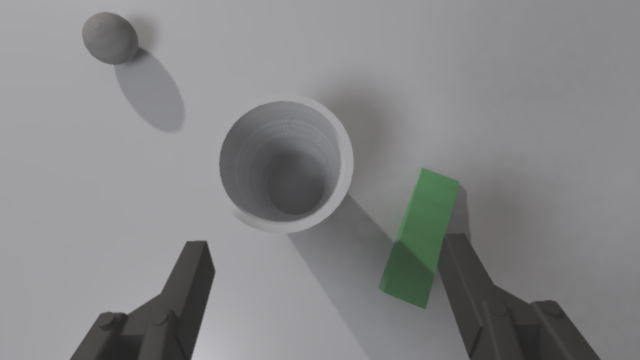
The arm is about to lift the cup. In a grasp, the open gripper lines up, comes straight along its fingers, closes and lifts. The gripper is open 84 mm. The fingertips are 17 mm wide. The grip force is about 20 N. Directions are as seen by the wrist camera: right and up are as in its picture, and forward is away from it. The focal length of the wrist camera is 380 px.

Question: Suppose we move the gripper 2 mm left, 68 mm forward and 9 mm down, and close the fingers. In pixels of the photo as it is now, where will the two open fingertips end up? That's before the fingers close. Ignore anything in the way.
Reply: [243, 249] and [397, 244]

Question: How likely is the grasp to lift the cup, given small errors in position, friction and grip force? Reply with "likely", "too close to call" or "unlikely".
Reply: unlikely

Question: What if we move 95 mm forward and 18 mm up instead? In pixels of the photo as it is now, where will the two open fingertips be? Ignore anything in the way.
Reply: [255, 196] and [391, 192]

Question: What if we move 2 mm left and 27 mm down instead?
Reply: [206, 329] and [435, 323]

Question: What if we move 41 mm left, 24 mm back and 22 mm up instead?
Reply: [56, 201] and [331, 193]

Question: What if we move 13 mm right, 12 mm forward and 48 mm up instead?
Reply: [252, 131] and [462, 125]

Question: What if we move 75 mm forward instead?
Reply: [249, 230] and [398, 226]

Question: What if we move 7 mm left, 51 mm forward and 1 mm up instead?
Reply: [226, 234] and [393, 229]

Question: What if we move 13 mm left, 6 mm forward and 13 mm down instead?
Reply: [182, 287] and [402, 281]
